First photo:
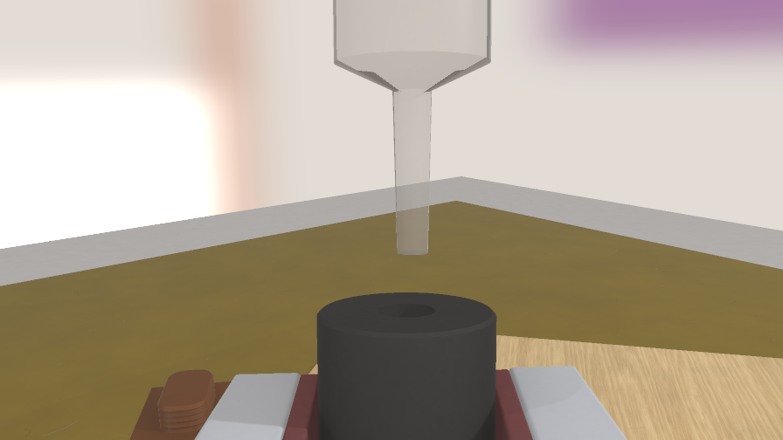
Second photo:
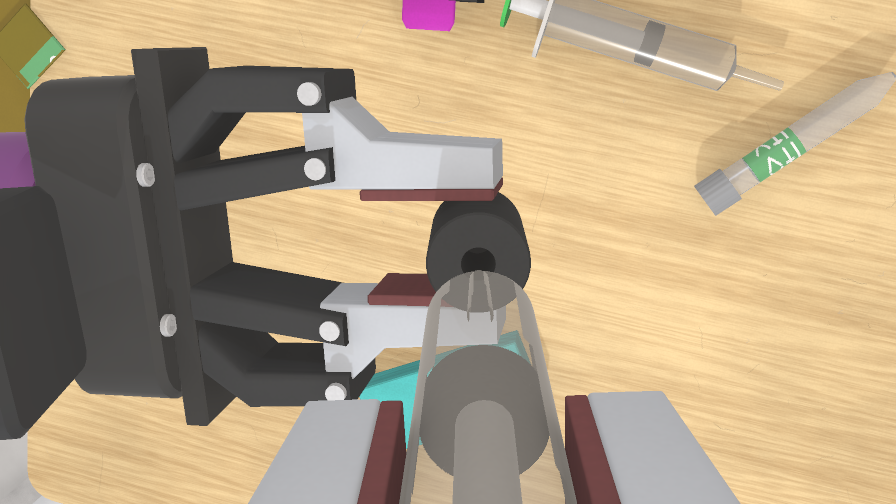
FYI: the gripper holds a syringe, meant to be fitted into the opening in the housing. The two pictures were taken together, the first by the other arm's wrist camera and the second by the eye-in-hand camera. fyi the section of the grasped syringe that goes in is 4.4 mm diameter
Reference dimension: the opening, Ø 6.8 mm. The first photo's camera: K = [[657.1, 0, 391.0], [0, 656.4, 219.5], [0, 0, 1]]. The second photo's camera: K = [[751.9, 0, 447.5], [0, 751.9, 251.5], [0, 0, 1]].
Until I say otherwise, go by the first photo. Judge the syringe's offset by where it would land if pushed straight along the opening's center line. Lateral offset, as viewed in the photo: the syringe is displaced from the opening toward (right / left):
Right
